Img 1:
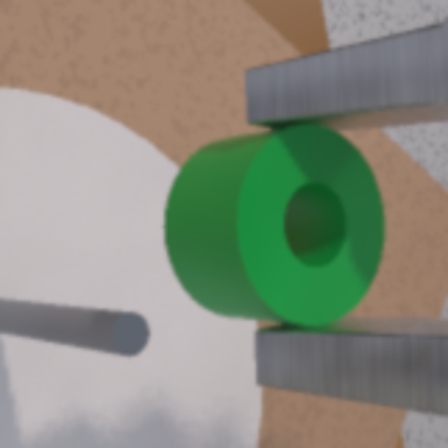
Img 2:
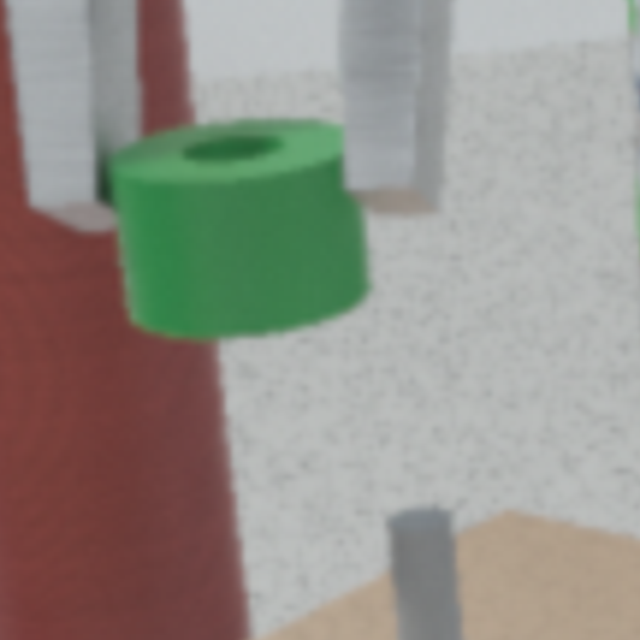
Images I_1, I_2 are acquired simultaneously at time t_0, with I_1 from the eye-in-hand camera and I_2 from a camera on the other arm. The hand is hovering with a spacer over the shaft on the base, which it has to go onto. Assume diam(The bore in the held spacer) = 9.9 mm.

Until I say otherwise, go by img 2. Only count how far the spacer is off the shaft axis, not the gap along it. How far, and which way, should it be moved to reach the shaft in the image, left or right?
14 mm right

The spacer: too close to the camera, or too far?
Too far

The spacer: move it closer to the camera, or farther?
Closer

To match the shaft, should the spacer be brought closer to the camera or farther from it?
Closer
